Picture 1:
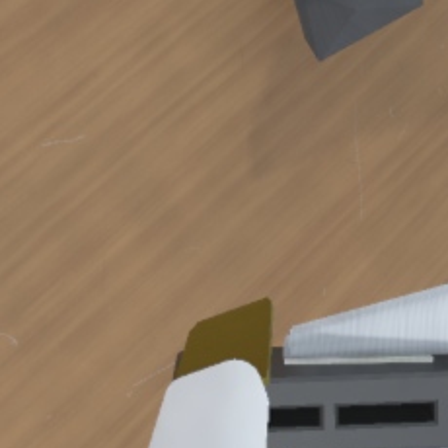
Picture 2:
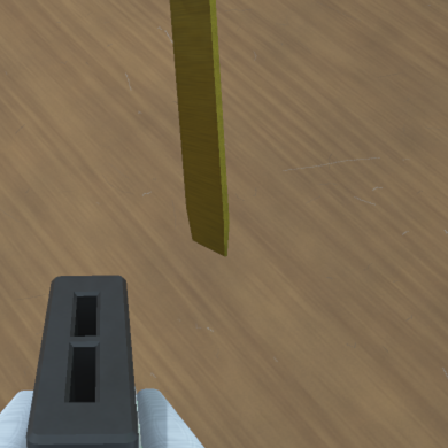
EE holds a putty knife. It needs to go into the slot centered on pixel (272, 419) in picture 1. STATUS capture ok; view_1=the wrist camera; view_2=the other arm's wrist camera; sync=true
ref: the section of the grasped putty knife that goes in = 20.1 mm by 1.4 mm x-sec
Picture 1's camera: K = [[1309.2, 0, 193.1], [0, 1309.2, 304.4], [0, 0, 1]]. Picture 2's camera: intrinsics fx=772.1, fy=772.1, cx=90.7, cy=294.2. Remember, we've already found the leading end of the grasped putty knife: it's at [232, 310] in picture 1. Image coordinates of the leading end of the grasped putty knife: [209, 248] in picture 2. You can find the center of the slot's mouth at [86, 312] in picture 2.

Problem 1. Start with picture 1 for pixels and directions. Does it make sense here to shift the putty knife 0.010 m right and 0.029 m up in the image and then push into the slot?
No. That move goes the wrong way. Tilt the putty knife's back end 3.2° right and 5.7° up in the image, pivoting on its tip. Roll it 18.7° clockwise, as seen from its back end. Shift the putty knife 0.010 m right and 0.029 m down in the image. Then slide it straight in.
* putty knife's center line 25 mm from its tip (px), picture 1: [227, 339]
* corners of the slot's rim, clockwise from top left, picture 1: [223, 411], [320, 407], [321, 426], [224, 430]
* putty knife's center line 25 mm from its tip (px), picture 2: [201, 141]
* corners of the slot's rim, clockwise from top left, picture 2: [77, 293], [96, 292], [96, 334], [73, 334]
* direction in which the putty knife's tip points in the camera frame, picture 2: [0.12, 0.94, 0.33]
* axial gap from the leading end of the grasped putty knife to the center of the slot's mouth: 0.012 m
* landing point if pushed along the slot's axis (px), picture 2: [207, 295]
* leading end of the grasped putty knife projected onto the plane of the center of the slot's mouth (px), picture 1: [232, 303]
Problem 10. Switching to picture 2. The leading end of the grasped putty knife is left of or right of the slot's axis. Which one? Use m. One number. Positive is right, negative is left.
+0.029
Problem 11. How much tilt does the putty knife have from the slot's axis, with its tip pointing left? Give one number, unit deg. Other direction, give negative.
-5.8
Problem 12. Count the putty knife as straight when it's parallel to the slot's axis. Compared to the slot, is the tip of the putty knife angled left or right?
Right.
